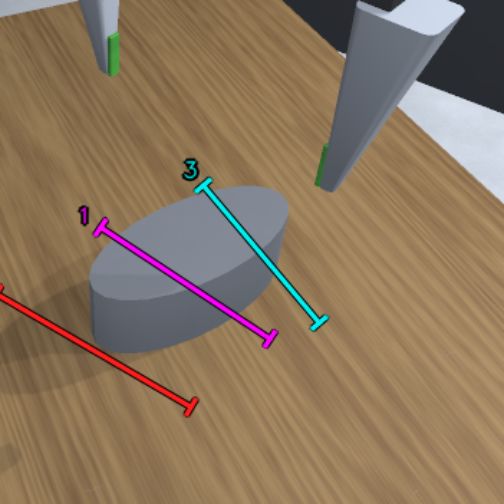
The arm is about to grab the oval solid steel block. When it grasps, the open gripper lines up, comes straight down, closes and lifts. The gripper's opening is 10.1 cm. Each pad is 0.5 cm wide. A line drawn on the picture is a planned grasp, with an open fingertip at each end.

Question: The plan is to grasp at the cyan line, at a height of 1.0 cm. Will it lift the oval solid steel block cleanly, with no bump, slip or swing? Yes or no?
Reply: No
